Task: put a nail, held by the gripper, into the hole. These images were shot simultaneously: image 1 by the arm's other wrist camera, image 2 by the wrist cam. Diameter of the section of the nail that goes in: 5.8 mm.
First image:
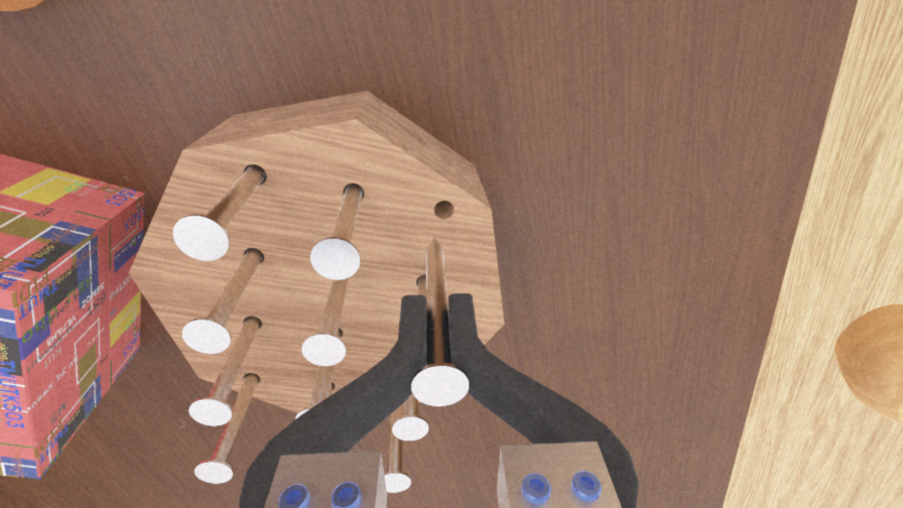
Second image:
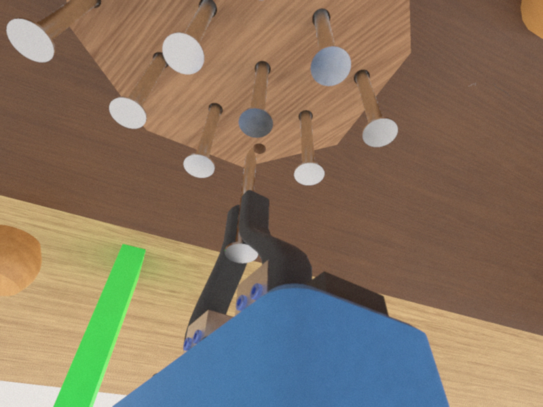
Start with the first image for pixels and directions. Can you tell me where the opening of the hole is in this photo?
(444,209)
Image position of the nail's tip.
(434,238)
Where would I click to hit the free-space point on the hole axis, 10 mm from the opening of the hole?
(446,222)
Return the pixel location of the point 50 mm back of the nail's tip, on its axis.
(438,332)
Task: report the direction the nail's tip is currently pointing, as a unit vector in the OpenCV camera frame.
[-0.05, -0.52, 0.85]
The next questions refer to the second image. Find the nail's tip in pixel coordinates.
(251,148)
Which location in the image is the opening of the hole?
(259,148)
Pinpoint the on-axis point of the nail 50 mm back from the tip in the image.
(244,218)
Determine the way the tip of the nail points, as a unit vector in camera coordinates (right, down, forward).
[0.00, -0.72, 0.70]
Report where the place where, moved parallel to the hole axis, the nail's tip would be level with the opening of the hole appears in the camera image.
(253,137)
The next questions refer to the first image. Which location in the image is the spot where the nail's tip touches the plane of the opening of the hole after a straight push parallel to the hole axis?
(433,226)
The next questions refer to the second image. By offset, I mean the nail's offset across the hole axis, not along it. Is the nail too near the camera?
Yes
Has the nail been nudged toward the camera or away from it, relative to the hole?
Toward it
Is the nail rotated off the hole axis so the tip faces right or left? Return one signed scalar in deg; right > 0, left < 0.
-1
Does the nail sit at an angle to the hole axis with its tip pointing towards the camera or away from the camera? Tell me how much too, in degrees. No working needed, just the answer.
Away, 2 degrees
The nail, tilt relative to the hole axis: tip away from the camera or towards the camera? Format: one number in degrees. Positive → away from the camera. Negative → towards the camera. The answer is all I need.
+2
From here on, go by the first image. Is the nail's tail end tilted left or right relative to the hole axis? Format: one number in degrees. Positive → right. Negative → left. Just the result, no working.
-2
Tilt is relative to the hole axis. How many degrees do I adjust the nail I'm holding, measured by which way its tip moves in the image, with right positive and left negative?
-2°
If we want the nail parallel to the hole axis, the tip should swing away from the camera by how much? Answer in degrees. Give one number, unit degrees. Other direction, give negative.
0
